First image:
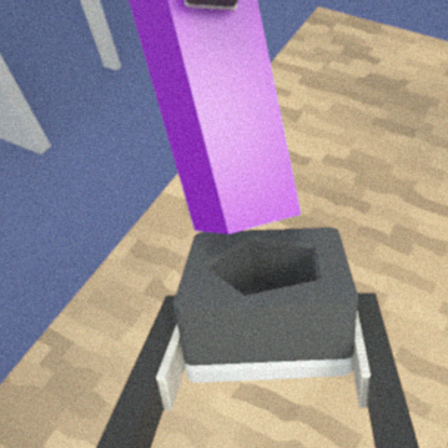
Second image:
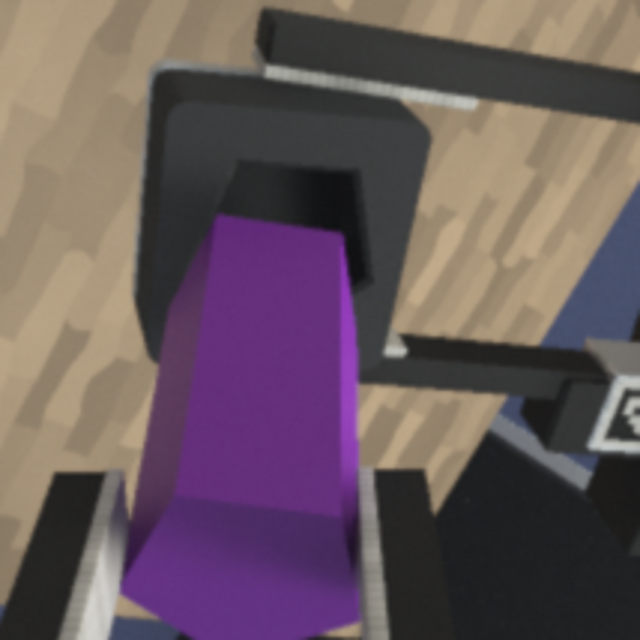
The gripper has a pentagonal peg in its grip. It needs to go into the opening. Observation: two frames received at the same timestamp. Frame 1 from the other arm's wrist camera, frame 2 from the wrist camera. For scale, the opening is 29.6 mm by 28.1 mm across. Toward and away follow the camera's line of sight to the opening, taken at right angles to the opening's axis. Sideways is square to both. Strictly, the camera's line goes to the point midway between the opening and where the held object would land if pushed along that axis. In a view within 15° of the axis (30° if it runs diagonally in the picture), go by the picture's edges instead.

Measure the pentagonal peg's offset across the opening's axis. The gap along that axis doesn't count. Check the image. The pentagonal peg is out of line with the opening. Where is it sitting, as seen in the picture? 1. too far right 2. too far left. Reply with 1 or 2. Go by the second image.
2
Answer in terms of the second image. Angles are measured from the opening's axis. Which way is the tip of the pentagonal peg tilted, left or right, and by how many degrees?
Right, 17 degrees
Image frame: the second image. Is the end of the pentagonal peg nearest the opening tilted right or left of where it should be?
right
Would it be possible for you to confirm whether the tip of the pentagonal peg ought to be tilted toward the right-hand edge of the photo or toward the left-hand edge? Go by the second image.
It ought to be tilted toward the left-hand edge.
